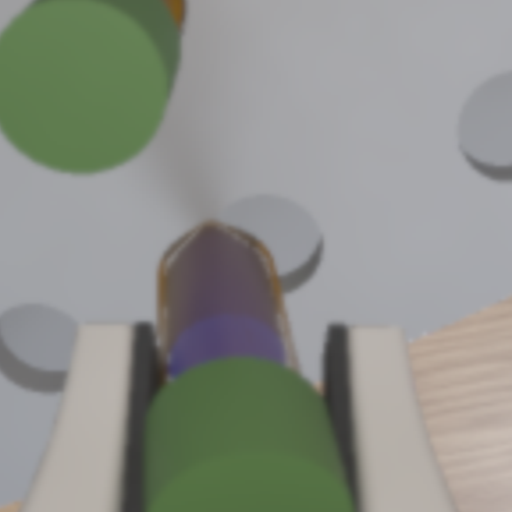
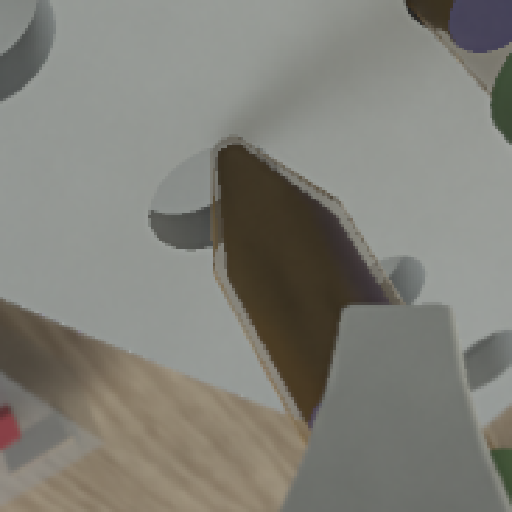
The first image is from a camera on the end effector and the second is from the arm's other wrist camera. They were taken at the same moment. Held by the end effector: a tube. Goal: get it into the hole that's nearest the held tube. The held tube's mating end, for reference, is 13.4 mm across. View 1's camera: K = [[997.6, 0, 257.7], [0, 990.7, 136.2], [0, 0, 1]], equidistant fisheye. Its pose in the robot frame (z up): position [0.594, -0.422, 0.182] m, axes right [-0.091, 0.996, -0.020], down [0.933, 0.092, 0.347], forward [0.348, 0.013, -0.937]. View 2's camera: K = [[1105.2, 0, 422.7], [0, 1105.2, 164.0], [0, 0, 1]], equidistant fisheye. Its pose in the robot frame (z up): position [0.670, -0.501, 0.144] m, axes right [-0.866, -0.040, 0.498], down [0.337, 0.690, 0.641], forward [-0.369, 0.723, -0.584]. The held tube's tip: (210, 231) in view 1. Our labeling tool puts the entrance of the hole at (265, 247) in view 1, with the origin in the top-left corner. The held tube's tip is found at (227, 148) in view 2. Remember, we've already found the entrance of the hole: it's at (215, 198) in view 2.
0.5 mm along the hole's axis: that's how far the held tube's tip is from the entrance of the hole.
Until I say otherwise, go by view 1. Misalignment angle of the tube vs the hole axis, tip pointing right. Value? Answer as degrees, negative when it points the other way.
-7

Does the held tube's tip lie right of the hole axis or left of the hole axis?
left

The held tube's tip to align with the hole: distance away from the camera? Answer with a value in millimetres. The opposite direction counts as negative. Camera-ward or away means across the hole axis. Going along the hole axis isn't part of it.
1.8

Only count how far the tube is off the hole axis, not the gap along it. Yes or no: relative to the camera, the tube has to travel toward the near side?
No
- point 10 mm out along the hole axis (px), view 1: (263, 286)
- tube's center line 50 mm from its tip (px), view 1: (247, 509)
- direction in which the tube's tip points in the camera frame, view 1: [-0.10, -0.35, 0.93]
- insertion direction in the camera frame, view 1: [0.02, -0.35, 0.94]
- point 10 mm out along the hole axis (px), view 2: (255, 267)
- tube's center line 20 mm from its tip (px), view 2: (319, 312)
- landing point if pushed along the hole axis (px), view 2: (225, 145)
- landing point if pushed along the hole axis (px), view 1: (210, 229)

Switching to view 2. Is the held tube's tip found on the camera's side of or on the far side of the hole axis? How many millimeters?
camera's side, 6.1 mm
